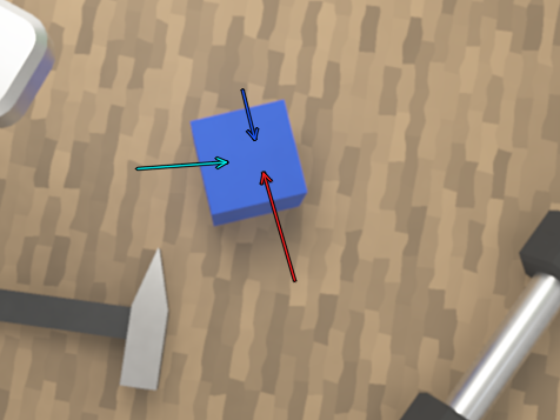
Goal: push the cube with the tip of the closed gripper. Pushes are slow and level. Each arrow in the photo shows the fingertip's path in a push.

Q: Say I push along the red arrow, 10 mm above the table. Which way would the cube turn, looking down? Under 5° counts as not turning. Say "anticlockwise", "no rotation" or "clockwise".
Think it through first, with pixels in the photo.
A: The push goes from (294, 280) to (263, 173).
In the photo, it goes mostly up.
The center of mass is at (247, 165). Projected to the push's height, it's at (246, 171).
The push's line passes right of the center of mass.
Pushing up, right of the center of mass, turns it counterclockwise.
Answer: anticlockwise
